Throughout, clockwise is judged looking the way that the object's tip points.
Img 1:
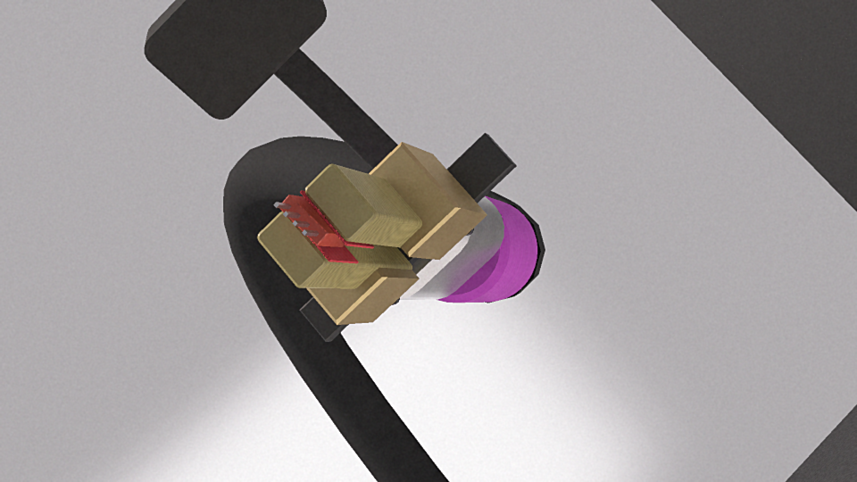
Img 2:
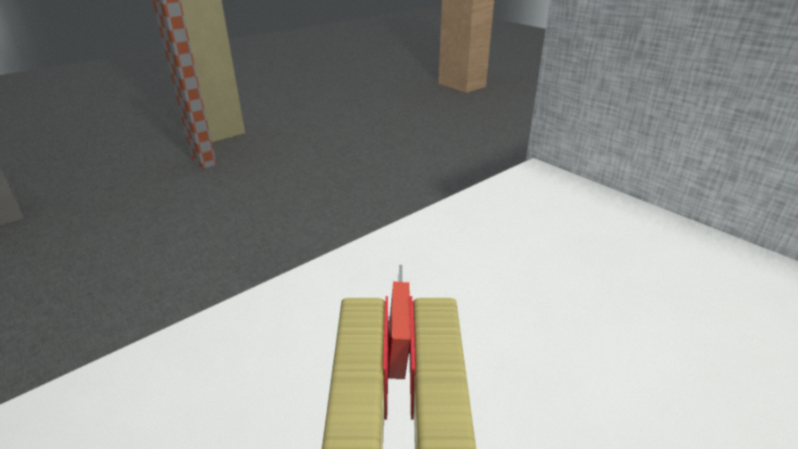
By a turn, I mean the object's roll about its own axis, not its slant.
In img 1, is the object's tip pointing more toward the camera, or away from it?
Toward
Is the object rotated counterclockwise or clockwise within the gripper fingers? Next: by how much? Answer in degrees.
Clockwise, 5°
